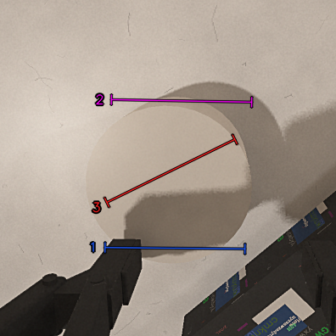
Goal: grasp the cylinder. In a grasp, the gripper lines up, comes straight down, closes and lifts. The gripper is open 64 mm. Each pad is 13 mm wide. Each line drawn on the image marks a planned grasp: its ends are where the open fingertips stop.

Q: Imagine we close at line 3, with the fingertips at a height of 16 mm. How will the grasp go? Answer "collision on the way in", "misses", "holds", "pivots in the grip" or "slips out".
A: collision on the way in
